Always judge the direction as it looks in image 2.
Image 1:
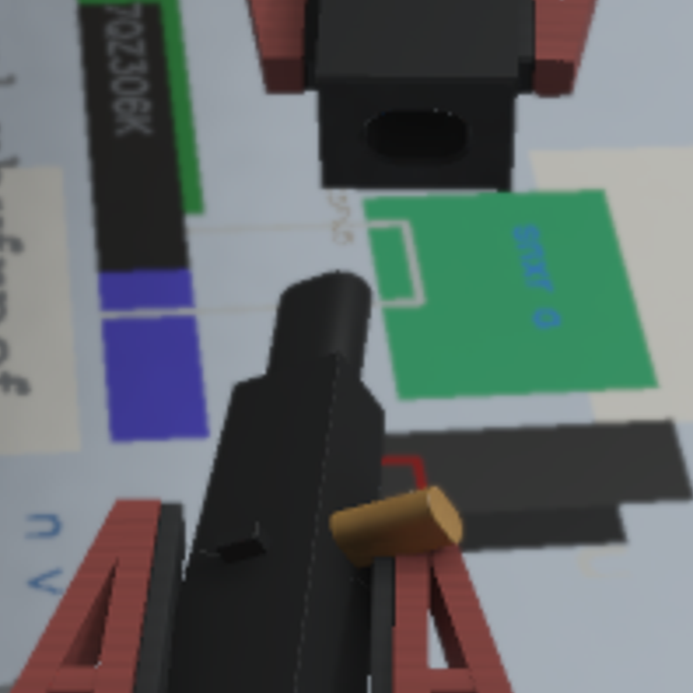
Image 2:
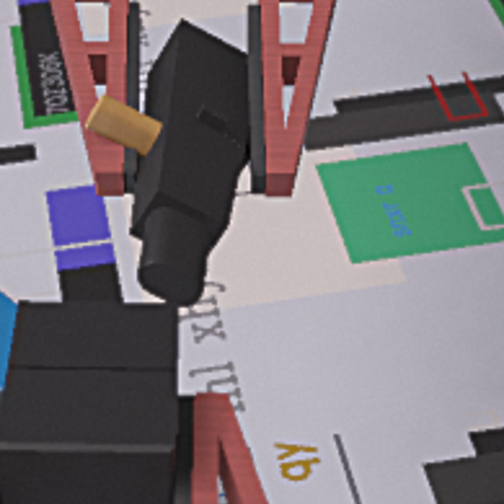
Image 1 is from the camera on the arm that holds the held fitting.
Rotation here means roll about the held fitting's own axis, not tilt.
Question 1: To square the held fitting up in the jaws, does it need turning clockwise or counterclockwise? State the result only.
Counterclockwise
